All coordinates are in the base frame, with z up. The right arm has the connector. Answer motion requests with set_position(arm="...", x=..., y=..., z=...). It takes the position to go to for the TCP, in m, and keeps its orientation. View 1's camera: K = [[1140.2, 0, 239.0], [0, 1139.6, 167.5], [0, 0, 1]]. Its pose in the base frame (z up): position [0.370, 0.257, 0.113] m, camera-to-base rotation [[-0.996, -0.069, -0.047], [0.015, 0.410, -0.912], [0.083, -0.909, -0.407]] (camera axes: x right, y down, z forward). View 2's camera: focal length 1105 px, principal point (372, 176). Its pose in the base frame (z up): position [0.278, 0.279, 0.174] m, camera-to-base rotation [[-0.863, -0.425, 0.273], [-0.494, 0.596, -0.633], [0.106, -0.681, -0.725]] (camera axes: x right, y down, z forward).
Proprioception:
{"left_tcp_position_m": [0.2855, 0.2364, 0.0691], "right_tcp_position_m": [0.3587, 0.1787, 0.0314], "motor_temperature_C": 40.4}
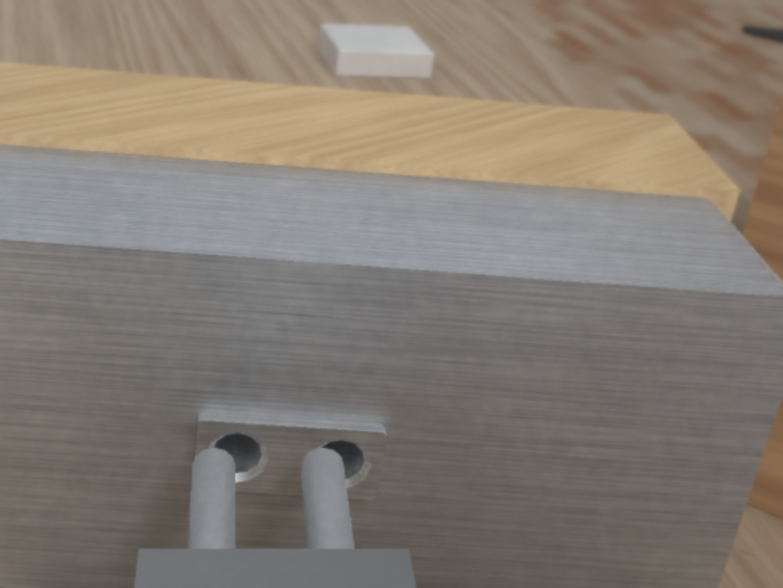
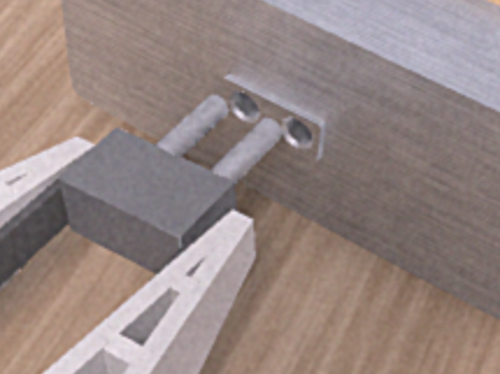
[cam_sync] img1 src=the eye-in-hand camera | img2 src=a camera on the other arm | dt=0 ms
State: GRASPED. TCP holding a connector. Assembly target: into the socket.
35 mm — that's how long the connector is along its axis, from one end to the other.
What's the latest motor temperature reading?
40.4 C
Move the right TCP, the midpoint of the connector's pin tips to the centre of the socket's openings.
set_position(arm="right", x=0.3559, y=0.1742, z=0.0287)
